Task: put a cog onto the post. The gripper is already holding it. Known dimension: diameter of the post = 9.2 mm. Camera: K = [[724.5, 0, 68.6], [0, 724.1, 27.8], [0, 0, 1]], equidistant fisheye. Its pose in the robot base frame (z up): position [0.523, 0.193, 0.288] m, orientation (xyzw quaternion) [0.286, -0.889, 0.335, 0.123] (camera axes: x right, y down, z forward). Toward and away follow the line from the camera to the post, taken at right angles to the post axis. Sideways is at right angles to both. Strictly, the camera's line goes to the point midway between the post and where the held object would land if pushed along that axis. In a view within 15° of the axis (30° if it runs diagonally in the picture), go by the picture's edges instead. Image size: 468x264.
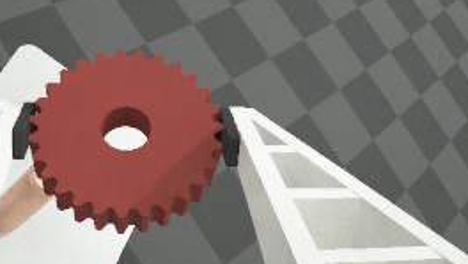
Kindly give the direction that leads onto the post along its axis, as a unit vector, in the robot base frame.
[0.00, 0.00, -1.00]
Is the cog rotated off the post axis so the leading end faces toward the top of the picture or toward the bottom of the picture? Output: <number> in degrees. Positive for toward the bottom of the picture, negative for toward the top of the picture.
+22
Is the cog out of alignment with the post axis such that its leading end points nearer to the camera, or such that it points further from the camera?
Further
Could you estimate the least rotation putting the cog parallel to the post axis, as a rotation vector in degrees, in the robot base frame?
[10, -25, 0]
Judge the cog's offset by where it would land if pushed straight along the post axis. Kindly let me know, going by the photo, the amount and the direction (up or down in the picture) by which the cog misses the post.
Down, 6.4 mm
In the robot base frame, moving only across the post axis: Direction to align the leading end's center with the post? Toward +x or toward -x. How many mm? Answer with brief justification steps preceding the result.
Move toward the bottom of the picture ≈ -6.4 mm, along [-0.96, 0.27, 0.00]
Move further from the camera ≈ 1.1 mm, along [-0.27, -0.96, 0.00]
x: -6.4 × -0.96 + 1.1 × -0.27 = 5.8 mm
=> +x, 5.8 mm
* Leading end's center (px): [125, 147]
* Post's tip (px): [48, 175]
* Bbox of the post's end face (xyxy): [34, 161, 62, 190]
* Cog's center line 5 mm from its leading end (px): [125, 135]
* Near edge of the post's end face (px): [38, 184]
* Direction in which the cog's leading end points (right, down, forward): [0.05, 0.62, 0.78]
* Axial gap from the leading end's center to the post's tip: 30.3 mm
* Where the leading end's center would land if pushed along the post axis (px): [63, 198]
